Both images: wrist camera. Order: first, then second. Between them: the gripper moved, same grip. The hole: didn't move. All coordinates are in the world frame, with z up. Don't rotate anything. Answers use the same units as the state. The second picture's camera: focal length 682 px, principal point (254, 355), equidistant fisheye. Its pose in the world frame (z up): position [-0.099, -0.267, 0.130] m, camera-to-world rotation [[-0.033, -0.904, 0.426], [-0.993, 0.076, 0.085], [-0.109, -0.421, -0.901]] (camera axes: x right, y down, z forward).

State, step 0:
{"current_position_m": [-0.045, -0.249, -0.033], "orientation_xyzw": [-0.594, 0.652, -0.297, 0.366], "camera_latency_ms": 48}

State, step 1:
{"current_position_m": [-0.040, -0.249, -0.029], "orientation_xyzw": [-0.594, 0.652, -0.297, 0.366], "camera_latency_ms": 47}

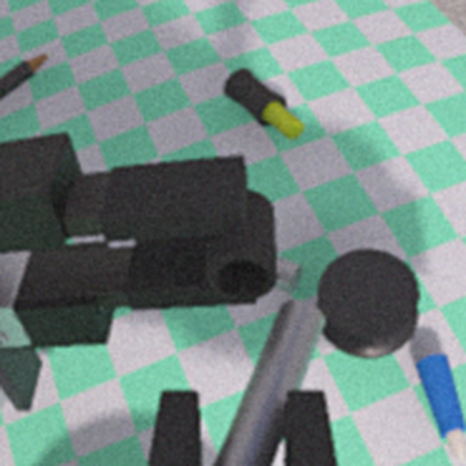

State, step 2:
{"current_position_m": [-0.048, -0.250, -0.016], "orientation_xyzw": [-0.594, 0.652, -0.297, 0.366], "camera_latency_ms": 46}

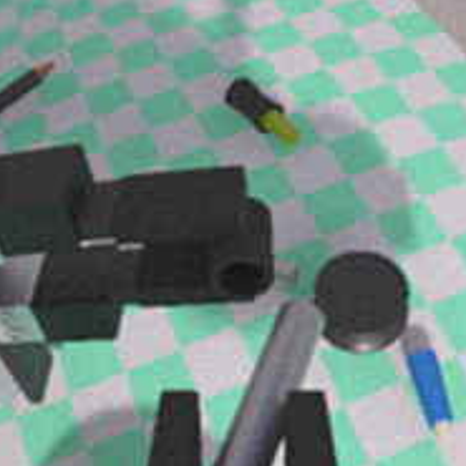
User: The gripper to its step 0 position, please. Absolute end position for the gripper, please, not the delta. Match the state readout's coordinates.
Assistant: [-0.045, -0.249, -0.033]

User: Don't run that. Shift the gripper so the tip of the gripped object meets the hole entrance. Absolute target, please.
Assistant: [-0.035, -0.235, -0.017]
